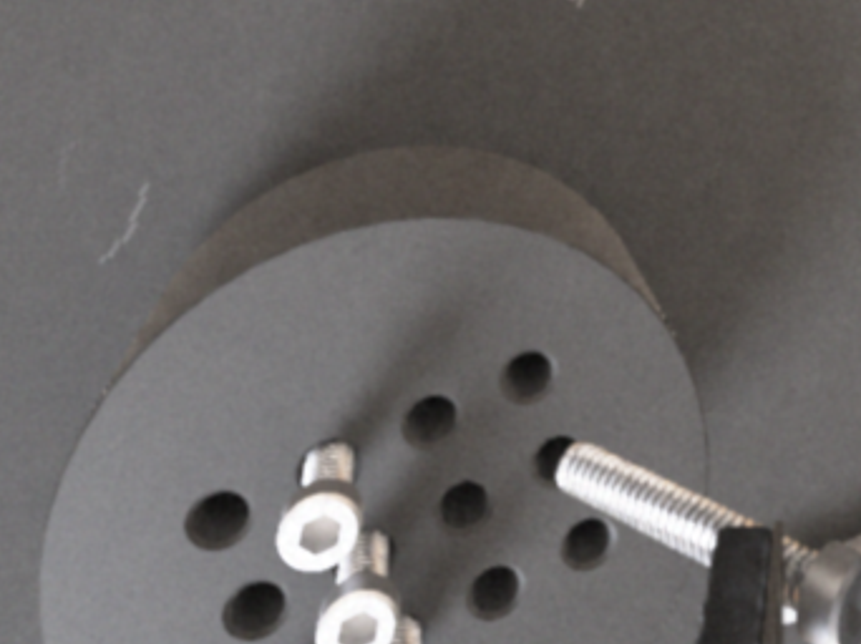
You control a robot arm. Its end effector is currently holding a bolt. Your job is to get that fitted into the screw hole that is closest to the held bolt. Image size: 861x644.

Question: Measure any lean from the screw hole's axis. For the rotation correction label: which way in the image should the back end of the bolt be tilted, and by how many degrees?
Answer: Left, 32.9°
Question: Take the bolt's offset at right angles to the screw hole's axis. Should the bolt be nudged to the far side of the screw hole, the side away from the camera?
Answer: No
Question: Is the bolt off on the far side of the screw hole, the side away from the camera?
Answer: Yes
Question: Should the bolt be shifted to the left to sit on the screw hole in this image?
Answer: Yes
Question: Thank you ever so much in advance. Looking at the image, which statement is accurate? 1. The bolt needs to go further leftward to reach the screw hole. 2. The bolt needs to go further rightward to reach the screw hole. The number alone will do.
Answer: 1
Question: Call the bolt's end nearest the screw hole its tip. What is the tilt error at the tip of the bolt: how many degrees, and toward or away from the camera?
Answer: 11.2° toward the camera
